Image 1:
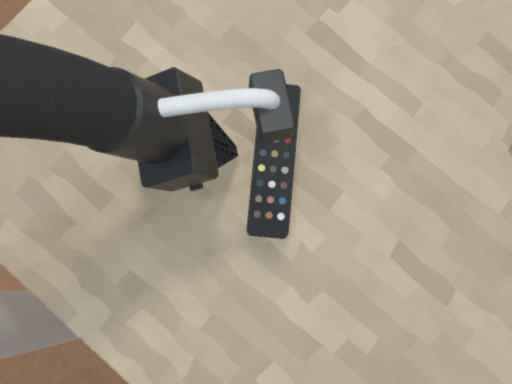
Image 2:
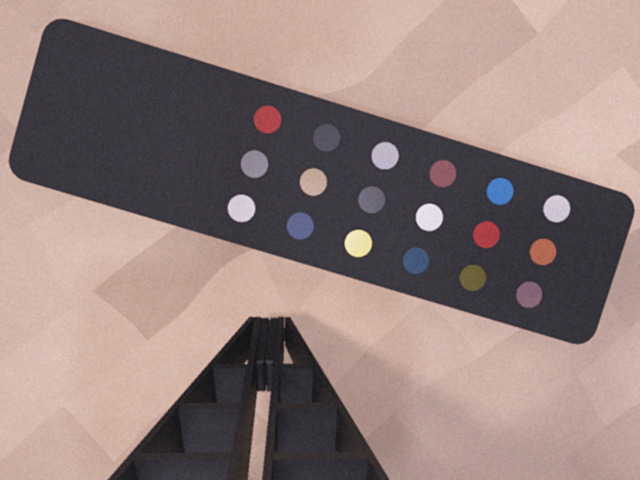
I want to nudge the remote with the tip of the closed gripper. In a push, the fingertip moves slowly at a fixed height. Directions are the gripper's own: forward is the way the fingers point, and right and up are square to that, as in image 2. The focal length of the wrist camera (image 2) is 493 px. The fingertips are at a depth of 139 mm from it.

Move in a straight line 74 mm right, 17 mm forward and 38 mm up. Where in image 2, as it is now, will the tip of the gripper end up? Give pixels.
(534, 185)

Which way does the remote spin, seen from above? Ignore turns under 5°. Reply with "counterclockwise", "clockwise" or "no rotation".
counterclockwise
